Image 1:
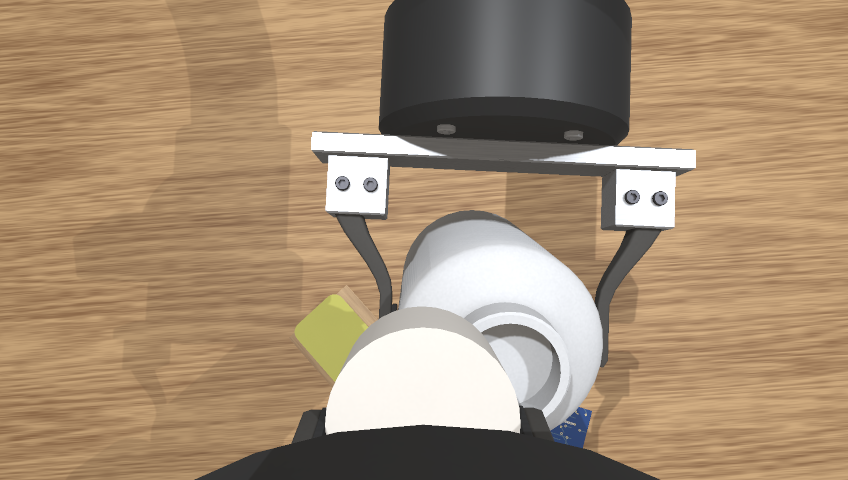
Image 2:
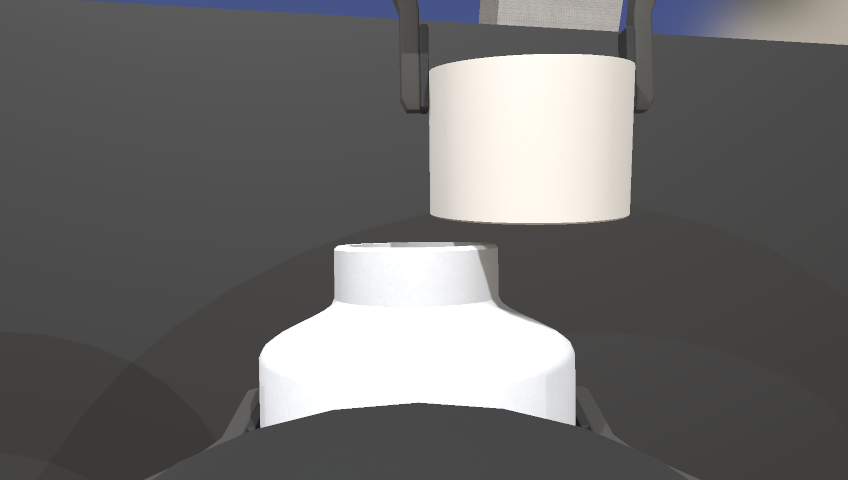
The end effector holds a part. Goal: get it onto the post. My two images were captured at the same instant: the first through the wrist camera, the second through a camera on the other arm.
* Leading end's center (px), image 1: (421, 384)
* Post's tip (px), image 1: (509, 373)
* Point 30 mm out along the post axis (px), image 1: (533, 433)
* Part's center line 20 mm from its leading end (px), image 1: (422, 413)
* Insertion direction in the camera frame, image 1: [-0.01, -0.15, 0.99]
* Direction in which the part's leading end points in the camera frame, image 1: [-0.01, -0.04, 1.00]
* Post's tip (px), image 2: (415, 244)
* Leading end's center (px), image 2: (527, 213)
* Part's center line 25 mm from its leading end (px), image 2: (528, 76)
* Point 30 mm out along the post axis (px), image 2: (413, 81)
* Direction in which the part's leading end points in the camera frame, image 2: [0.01, 0.99, 0.14]
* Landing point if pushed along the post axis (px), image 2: (527, 242)
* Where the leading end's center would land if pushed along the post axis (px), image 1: (421, 375)
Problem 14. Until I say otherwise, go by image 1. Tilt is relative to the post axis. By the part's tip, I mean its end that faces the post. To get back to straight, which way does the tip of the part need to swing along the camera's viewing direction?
Toward the camera
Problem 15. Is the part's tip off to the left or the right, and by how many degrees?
The left, 2°
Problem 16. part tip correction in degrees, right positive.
2
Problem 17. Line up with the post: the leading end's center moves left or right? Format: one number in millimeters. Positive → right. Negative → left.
20.7
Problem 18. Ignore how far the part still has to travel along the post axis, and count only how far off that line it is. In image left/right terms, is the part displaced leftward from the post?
Yes
